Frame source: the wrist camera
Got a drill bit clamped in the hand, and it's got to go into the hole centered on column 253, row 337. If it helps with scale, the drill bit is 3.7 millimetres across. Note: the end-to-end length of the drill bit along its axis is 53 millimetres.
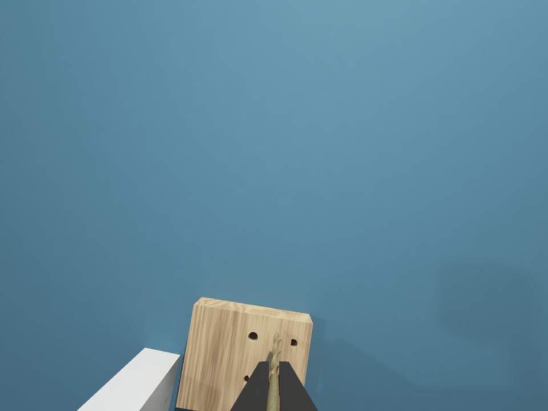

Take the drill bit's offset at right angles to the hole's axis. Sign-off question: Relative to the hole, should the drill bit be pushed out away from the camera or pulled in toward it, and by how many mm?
Out away from the camera, 4 mm
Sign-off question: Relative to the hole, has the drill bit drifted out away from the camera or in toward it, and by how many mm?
In toward the camera, 4 mm
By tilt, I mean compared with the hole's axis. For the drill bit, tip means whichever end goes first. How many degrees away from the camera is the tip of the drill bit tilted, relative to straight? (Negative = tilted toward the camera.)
-6°
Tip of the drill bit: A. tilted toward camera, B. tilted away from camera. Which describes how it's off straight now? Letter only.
A
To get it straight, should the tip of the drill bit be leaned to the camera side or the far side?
Lean it 6° to the far side.
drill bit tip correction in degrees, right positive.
-2
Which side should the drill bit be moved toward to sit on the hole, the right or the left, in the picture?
left
